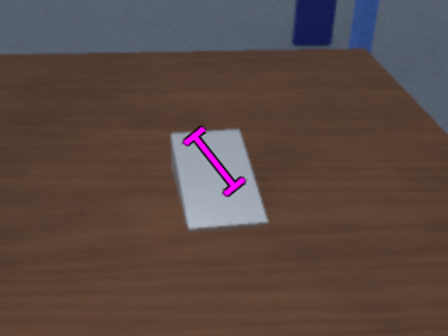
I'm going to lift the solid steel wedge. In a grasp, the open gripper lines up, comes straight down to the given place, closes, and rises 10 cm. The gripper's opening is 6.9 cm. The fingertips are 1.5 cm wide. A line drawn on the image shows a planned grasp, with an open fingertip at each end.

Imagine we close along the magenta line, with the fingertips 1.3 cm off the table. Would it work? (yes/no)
no
